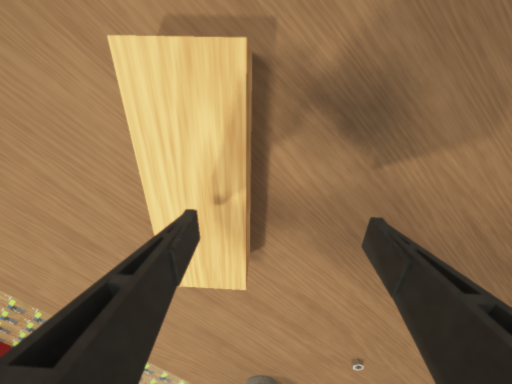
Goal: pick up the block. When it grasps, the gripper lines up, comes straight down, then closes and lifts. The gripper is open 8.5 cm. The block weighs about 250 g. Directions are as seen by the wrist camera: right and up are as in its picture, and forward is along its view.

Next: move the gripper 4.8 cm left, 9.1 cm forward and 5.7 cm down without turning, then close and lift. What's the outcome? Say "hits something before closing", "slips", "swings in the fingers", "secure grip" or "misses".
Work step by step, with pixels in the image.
Open fingertips: (174, 270) and (263, 275)
Their height above the table: 1.1 cm
Way in: clear.
Between the pads: nothing. They close 0.8 cm to the side of it.
Answer: misses

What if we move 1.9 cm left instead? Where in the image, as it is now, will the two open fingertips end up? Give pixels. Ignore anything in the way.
(163, 224) and (328, 232)

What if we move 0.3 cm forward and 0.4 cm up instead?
(200, 215) and (362, 222)

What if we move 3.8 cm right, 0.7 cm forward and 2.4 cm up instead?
(271, 179) and (429, 185)

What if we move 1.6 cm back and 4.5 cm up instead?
(189, 129) and (384, 135)

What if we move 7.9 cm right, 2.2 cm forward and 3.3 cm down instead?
(334, 272) and (475, 280)

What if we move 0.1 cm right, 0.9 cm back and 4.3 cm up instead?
(196, 136) and (377, 142)

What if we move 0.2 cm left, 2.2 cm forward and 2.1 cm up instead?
(205, 186) and (343, 191)
